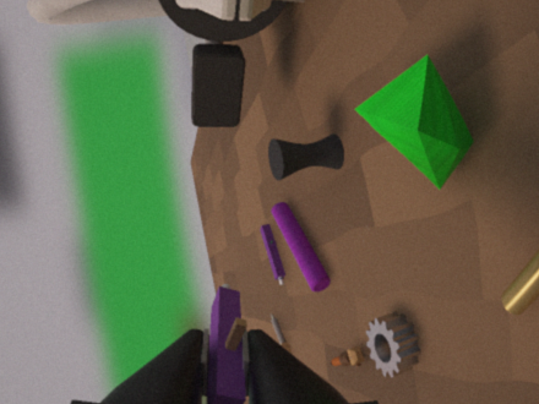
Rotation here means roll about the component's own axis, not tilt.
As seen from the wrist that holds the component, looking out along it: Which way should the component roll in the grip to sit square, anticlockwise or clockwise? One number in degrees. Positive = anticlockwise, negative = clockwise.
18
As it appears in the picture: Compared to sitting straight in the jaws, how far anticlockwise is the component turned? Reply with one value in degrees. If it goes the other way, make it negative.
-18
